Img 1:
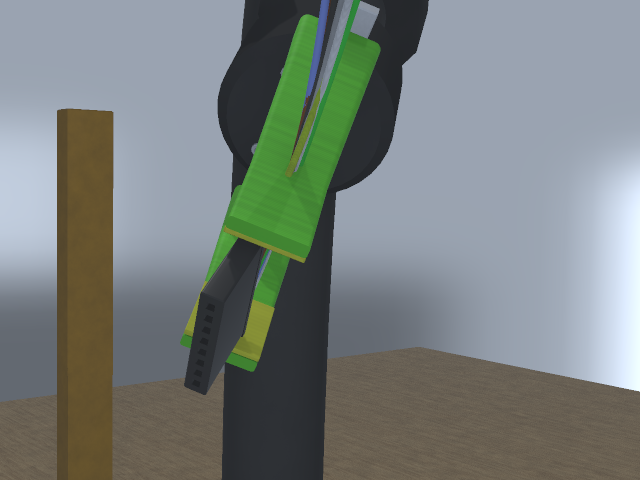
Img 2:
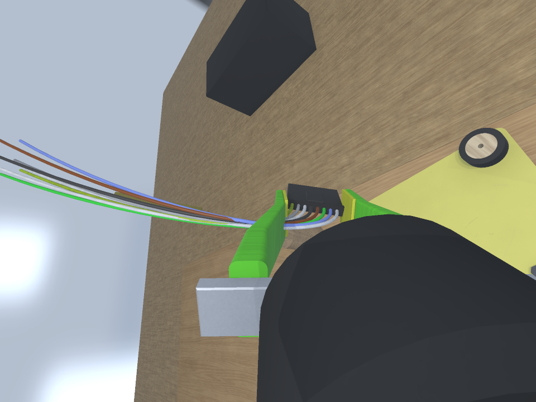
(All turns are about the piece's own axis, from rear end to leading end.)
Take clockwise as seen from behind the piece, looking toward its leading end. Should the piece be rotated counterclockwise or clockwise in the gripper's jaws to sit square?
counterclockwise

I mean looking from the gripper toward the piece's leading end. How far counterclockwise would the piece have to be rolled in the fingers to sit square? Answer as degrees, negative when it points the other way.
7

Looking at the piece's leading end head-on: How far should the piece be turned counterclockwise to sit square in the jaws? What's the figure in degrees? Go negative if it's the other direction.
-7

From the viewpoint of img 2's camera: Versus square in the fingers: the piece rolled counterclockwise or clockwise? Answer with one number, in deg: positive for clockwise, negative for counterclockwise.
7
